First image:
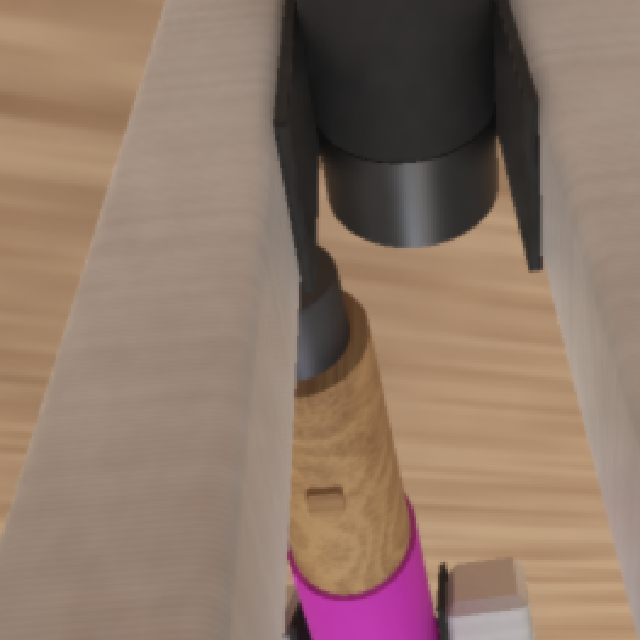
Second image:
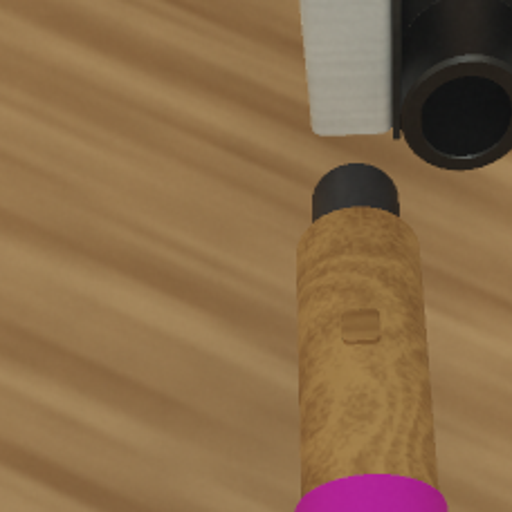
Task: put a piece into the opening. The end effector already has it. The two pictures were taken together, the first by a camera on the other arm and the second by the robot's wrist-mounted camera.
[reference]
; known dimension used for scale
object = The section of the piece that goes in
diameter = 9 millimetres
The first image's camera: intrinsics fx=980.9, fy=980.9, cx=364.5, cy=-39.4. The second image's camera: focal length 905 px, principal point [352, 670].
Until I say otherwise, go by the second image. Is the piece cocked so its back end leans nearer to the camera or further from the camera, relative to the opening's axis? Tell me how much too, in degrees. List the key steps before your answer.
If it were straight, the piece would be seen about 45° from end-on
It's seen about 43° from end-on
Its back end leans 45 - 43 = 2° nearer to the camera, so its tip points further from the camera
Answer: Nearer, 2 deg

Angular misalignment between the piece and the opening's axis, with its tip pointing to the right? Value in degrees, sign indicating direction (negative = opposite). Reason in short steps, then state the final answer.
Tip at [355, 198]
30 mm back along its center line: [367, 446]
If it were straight, that would be at [353, 452]
The difference has a component of 14.8 px to the right
At about 10.71 px/mm, that's 14.8 / 10.71 = 1.4 mm
Its back end leans asin(1.4 / 30) = 3° that way, so its tip points to the left
Answer: -3

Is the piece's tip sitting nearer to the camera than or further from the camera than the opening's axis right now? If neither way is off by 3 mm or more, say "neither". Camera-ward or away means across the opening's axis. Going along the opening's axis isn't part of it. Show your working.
The second image: tip at [355, 198], opening at [466, 119]
The first image: tip at [285, 276], opening at [412, 187]
Let g be the gap along the axis, d the offset away from the second image's camera, and s the offset to the right in the second image
s ≈ -11.7 mm
In the second image it looks 5.7 mm out along the axis: 0.66 g + 0.75 d + 0.06 s = 5.7
In the first image it looks 6.4 mm out along the axis: 0.73 g - 0.68 d + 0.02 s = 6.4
Solving: g = 9.4 mm, d = 0.3 mm
Answer: neither

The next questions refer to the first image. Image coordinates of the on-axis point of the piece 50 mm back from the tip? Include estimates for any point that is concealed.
[368, 600]

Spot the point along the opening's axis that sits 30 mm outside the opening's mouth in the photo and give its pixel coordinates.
[436, 420]

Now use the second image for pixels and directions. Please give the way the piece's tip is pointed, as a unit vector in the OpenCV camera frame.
[-0.04, -0.94, 0.33]

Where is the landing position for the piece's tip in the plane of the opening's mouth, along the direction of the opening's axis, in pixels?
[355, 128]

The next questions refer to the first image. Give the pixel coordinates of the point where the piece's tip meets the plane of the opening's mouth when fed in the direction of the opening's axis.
[269, 195]

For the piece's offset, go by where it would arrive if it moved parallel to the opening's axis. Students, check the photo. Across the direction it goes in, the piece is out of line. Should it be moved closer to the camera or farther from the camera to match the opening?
Closer

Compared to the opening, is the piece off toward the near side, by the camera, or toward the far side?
Toward the far side, 1.8 mm.
